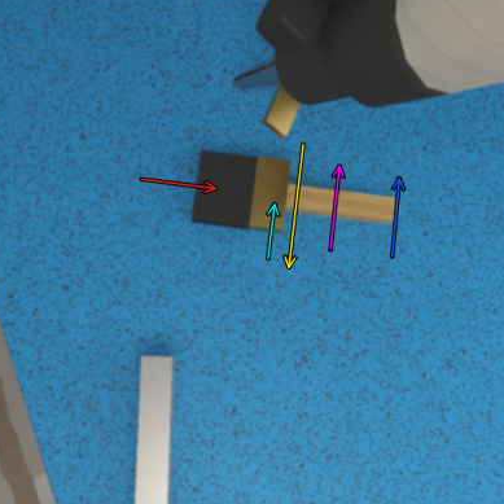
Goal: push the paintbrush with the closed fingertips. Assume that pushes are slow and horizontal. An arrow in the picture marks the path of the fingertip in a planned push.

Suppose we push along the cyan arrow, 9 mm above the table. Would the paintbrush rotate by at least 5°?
No

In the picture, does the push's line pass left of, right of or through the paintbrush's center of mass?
Through it

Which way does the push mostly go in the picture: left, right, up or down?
up

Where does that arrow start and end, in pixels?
From [268, 258] to [274, 204]
